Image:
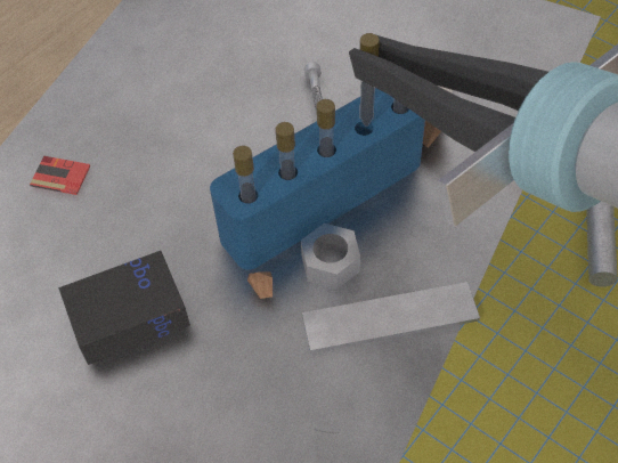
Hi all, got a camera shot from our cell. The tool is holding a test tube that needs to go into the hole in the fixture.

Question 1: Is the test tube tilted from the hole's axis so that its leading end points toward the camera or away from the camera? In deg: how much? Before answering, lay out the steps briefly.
If it were straight, the test tube would be seen about 41° from end-on
It's seen about 42° from end-on
Its tail end leans 42 - 41 = 1° away from the camera, so its leading end points toward the camera
So: Toward, 1°
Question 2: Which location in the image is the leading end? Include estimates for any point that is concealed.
(366, 125)
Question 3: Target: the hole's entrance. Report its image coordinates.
(364, 128)
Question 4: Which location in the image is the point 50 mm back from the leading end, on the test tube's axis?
(368, 63)
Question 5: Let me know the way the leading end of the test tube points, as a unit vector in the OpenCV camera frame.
[0.01, 0.53, 0.85]
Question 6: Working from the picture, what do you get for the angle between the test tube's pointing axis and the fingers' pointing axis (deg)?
70°
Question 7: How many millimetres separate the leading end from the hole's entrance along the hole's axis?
1.1 mm
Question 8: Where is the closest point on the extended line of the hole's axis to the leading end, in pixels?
(364, 126)
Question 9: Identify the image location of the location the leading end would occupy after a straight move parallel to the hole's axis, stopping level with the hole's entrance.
(366, 126)
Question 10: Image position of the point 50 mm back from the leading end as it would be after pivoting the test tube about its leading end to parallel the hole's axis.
(368, 64)
